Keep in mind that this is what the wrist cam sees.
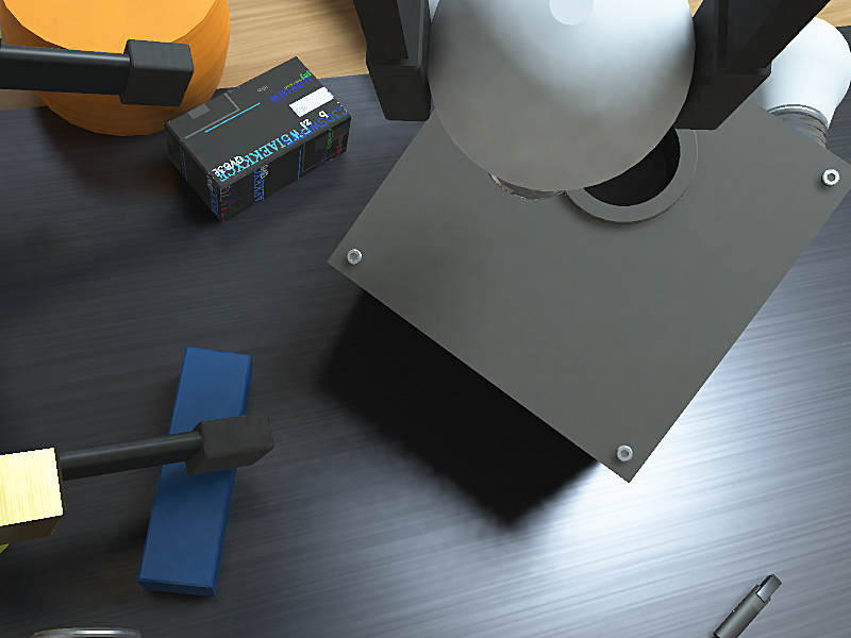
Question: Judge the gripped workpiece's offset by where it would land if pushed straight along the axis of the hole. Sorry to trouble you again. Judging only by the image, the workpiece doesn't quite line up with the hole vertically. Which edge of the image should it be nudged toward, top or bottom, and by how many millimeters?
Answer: Top, 3.9 mm
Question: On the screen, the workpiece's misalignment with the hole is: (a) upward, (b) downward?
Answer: (b) downward
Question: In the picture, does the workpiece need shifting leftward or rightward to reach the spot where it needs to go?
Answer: It needs shifting rightward.
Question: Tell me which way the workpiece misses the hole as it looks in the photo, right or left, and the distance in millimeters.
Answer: Left, 22.1 millimeters
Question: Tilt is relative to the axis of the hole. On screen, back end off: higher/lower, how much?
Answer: Higher, 2.7°
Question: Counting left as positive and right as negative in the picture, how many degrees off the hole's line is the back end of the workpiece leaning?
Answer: -4.4°
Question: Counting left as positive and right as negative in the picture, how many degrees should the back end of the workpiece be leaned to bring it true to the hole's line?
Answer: 4.4°
